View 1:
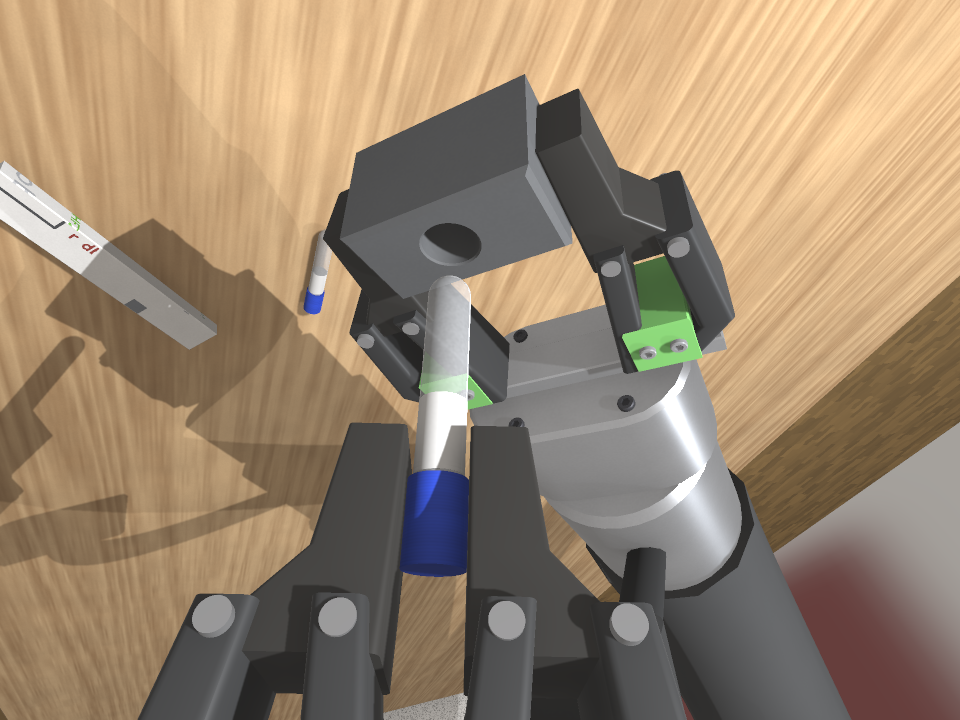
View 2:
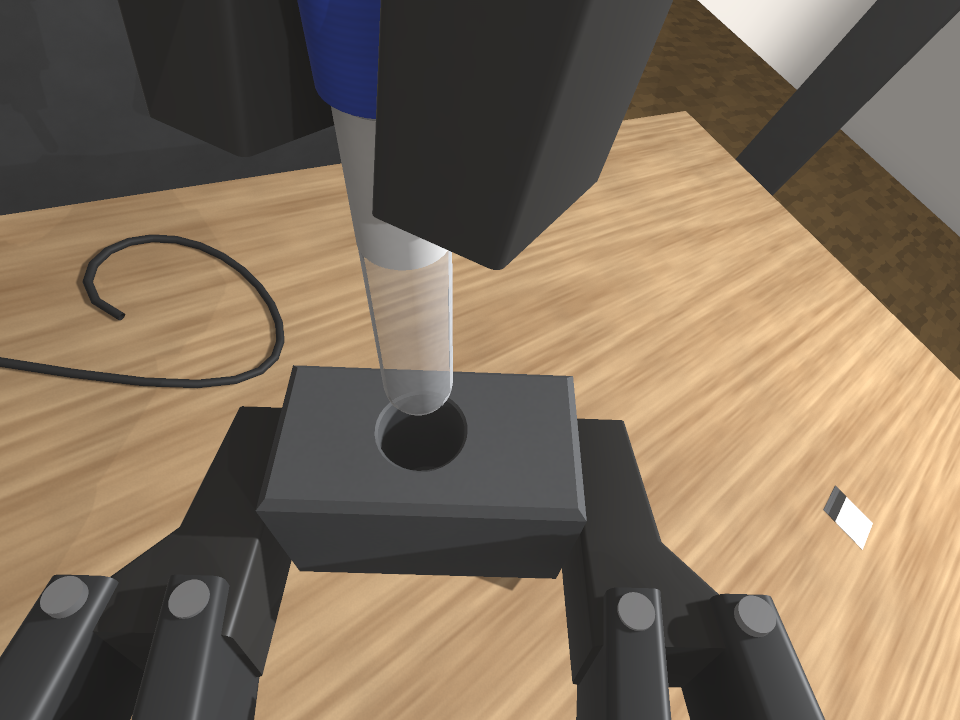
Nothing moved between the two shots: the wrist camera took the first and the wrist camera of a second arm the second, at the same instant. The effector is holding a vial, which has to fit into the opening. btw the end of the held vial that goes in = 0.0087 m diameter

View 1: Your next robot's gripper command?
It's lined up and straight, so guide it straight in.
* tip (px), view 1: x=450, y=280
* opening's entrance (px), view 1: x=450, y=245
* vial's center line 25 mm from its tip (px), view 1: x=444, y=387
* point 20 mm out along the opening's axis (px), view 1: x=446, y=322
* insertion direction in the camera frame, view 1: [0.02, -0.86, 0.52]
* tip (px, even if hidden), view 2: x=419, y=398
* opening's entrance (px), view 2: x=421, y=429
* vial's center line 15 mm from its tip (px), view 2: x=413, y=326
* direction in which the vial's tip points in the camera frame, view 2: [-0.04, 0.58, 0.81]
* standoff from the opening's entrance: 9.3 mm
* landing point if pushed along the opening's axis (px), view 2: x=422, y=432
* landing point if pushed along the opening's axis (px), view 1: x=452, y=246
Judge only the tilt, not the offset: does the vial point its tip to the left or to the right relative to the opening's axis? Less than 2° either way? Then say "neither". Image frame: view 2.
neither
